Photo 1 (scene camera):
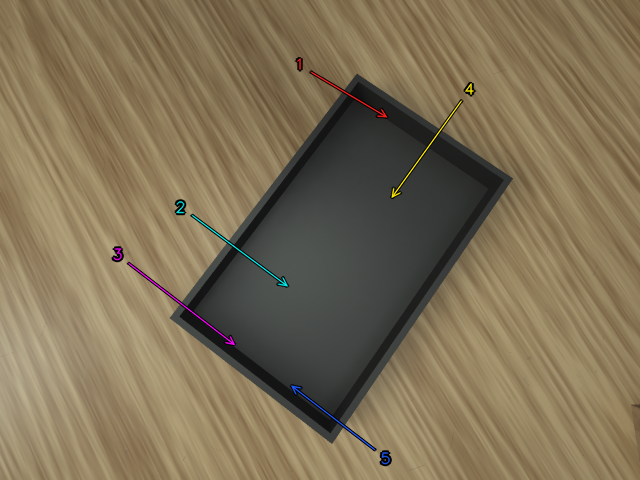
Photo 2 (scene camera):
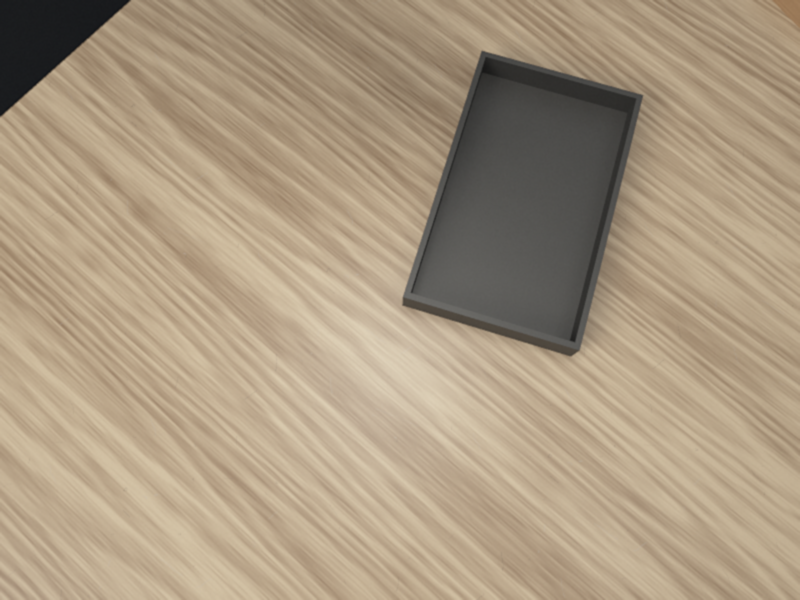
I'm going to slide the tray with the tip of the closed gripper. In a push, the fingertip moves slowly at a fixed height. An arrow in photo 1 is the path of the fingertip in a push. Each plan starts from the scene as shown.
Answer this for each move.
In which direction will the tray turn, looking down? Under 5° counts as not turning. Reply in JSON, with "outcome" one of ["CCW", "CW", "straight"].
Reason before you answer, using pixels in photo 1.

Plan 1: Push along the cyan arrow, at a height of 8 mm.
Center of mass: (343, 249)
Path: (192, 215) to (286, 285)
Looking along the push, its line passes 40 mm right of the center of mass.
Pushing on the right turns it counterclockwise.
Answer: {"outcome": "CCW"}

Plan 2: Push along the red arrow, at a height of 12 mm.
Center of mass: (343, 249)
Path: (311, 72) to (386, 116)
Looking along the push, its line passes 88 mm left of the center of mass.
Pushing on the left turns it clockwise.
Answer: {"outcome": "CW"}

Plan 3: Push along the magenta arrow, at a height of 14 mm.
Center of mass: (343, 249)
Path: (128, 263) to (234, 344)
Looking along the push, its line passes 86 mm right of the center of mass.
Pushing on the right turns it counterclockwise.
Answer: {"outcome": "CCW"}
